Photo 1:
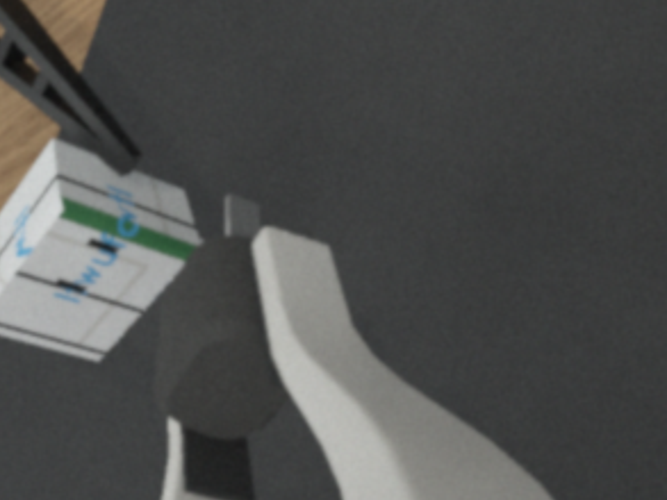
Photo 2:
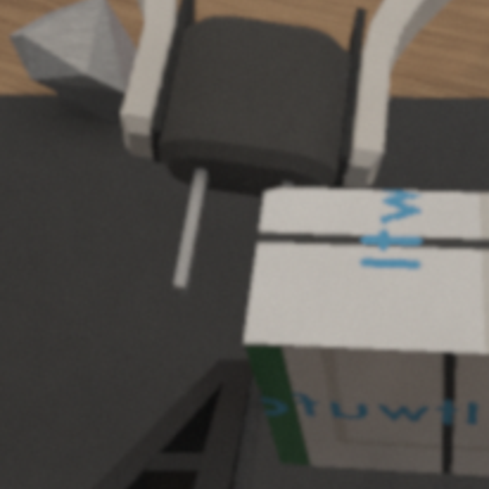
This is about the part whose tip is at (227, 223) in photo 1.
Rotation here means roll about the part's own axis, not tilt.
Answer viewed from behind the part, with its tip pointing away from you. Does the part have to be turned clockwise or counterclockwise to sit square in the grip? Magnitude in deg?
0 degrees
